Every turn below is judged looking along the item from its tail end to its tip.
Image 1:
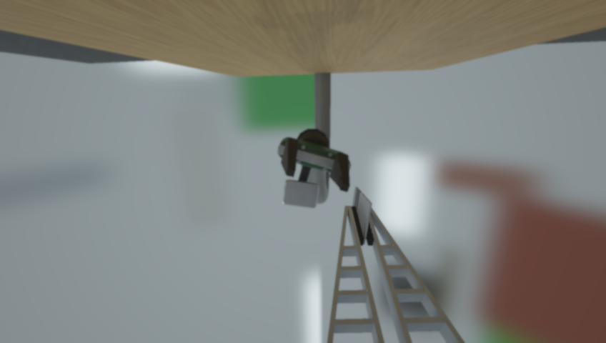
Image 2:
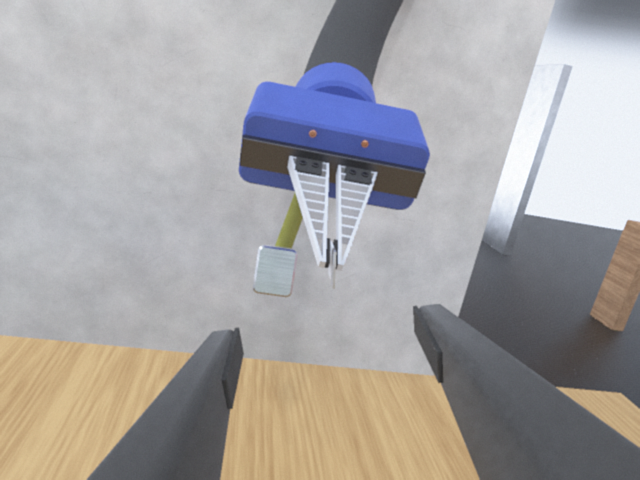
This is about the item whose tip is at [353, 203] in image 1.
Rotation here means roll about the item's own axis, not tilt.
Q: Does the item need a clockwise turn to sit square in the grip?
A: No
